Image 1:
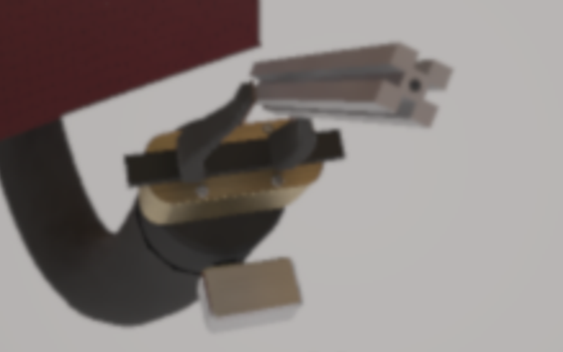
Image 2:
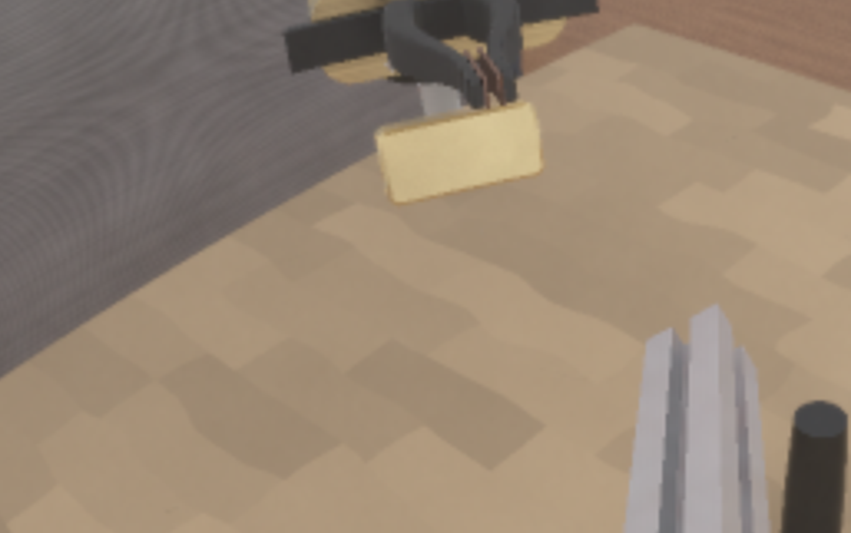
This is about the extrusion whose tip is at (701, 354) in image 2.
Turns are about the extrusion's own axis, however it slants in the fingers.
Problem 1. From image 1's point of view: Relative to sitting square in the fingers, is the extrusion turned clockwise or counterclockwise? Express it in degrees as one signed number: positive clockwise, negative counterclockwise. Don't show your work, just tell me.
29
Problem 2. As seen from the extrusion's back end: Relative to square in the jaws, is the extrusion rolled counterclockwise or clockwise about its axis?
counterclockwise
